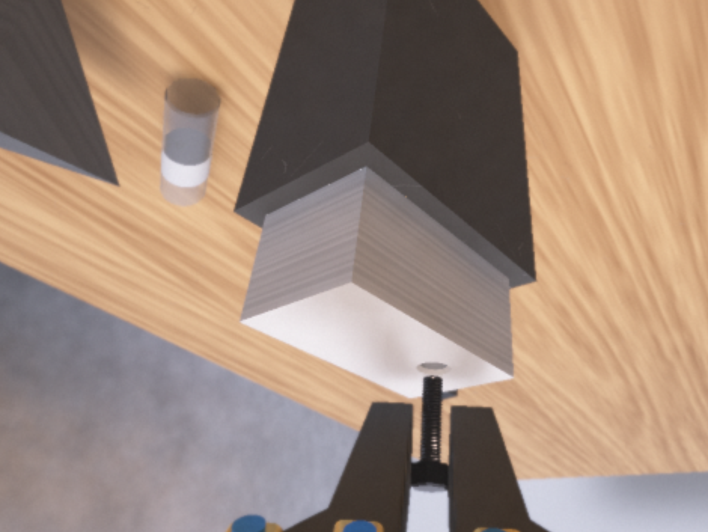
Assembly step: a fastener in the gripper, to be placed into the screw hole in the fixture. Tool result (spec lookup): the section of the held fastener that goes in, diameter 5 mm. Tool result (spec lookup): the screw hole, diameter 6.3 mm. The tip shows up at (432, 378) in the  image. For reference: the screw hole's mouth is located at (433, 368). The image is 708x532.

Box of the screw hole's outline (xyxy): [420, 363, 447, 373]
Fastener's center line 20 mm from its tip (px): (429, 470)
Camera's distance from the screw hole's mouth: 14.1 cm
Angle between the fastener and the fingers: 51°
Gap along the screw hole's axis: 1 mm
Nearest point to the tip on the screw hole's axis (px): (433, 374)
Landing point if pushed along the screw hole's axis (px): (433, 372)
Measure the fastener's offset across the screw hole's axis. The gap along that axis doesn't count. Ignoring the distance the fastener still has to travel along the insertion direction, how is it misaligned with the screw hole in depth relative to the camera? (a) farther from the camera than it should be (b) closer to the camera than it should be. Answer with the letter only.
a
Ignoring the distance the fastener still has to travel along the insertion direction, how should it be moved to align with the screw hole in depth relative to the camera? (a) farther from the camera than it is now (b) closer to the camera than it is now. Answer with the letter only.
b
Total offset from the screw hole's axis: 3 mm
